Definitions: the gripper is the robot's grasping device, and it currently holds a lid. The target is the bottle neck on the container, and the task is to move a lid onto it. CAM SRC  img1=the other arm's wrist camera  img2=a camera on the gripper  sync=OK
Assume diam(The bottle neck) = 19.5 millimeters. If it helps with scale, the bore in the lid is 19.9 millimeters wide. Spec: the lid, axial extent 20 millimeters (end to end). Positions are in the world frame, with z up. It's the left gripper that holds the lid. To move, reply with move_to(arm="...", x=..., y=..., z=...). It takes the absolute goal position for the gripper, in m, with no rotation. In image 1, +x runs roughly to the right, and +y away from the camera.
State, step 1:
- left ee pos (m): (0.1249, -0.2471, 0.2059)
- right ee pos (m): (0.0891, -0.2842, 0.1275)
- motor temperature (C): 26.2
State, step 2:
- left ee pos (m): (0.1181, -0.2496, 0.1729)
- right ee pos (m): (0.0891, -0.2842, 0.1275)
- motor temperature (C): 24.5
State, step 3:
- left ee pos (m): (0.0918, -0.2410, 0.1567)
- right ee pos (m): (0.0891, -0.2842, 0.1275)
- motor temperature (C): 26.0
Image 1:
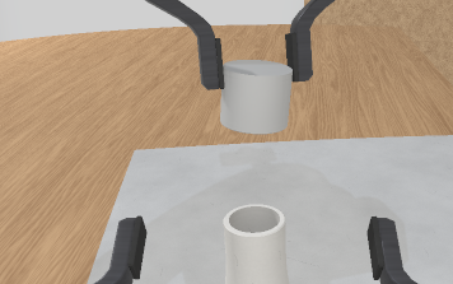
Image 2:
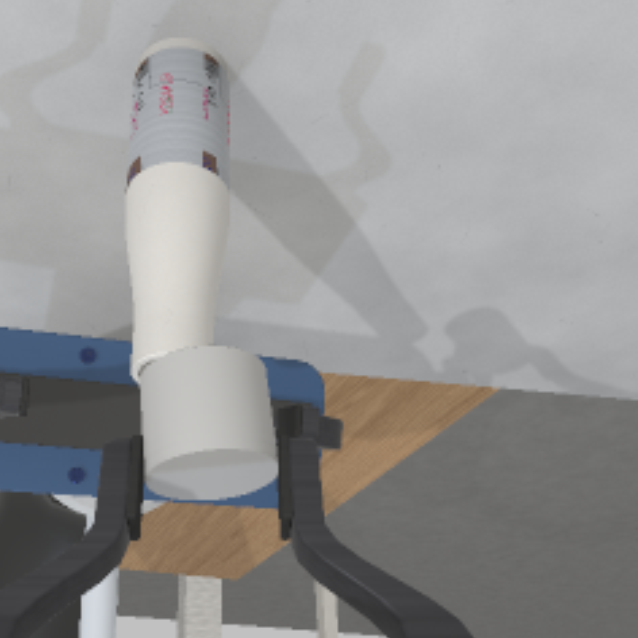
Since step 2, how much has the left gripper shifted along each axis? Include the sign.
(-0.0263, 0.0086, -0.0162)
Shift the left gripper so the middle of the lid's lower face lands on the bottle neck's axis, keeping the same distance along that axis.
move_to(arm="left", x=0.0904, y=-0.2751, z=0.1567)
